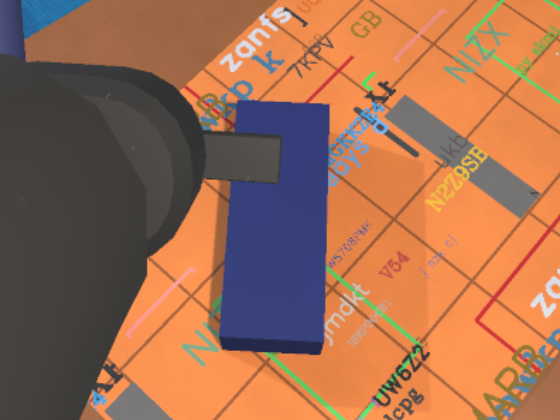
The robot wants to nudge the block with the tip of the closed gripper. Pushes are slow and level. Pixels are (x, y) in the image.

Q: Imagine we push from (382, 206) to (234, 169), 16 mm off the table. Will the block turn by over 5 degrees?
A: Yes

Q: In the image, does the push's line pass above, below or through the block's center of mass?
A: Above it

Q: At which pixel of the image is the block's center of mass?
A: (277, 223)

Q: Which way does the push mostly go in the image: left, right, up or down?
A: left
